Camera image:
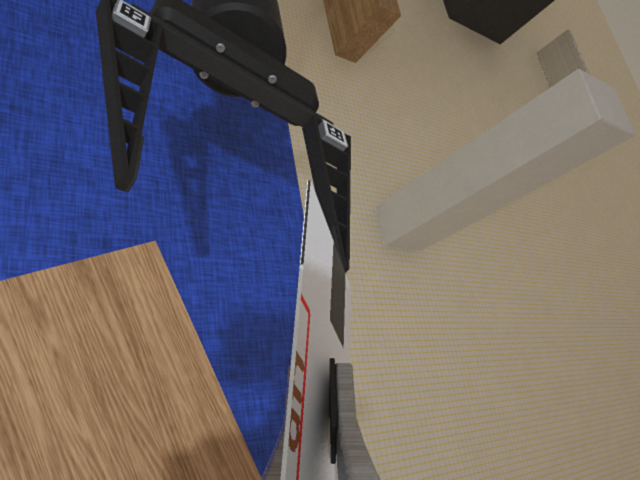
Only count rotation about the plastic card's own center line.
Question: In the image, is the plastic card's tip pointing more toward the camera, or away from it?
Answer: Away
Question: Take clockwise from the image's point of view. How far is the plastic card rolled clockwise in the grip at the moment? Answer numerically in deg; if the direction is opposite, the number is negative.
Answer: -14
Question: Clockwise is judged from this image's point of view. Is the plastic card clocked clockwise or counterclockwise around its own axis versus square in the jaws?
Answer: Counterclockwise
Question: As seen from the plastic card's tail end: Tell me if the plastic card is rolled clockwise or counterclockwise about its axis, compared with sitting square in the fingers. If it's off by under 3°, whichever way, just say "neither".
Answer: Counterclockwise
